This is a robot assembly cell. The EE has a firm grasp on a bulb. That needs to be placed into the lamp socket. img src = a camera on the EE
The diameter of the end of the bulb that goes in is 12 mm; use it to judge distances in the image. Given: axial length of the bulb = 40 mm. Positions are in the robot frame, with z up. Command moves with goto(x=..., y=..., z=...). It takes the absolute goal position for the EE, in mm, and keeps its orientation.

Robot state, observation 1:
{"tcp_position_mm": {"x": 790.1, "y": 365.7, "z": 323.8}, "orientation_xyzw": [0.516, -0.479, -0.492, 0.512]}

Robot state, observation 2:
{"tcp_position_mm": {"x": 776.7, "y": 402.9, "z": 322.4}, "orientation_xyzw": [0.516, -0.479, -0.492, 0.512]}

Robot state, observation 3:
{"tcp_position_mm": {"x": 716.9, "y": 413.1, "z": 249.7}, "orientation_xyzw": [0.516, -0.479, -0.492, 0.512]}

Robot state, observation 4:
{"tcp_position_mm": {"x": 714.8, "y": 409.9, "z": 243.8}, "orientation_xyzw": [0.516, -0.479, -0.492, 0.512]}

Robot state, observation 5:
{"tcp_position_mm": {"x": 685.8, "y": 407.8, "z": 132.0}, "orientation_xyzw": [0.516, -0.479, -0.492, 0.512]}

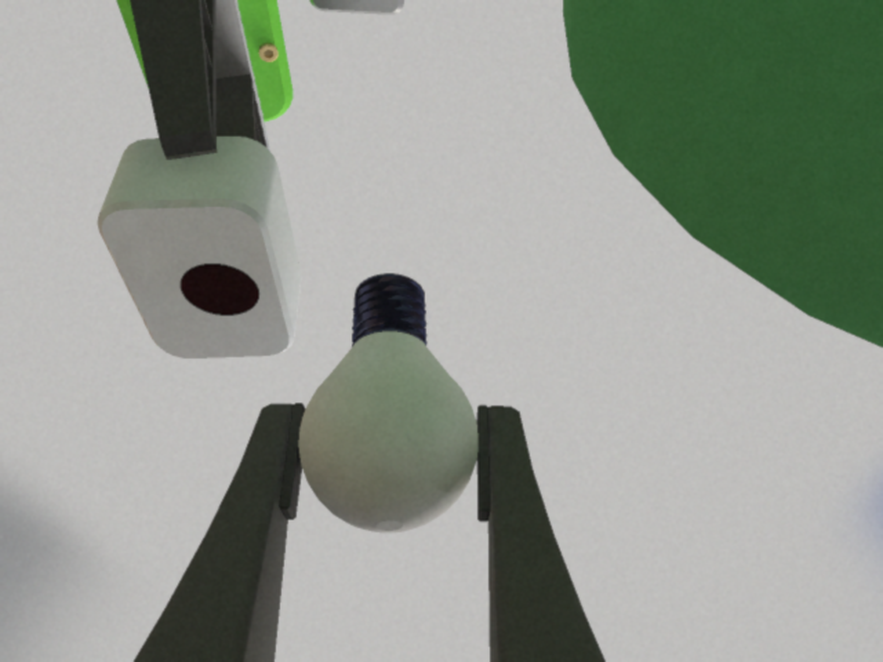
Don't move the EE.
goto(x=685.8, y=407.8, z=132.0)

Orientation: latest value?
[0.516, -0.479, -0.492, 0.512]
